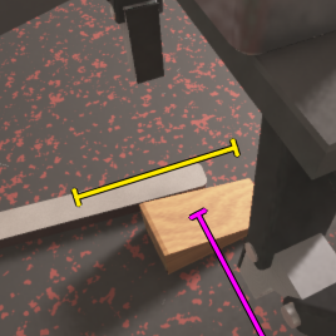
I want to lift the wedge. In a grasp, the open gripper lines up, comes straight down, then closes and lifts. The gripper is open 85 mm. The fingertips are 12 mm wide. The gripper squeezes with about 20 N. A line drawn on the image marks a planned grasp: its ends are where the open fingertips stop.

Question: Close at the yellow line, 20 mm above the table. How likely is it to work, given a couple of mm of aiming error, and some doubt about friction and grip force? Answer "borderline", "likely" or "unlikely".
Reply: unlikely
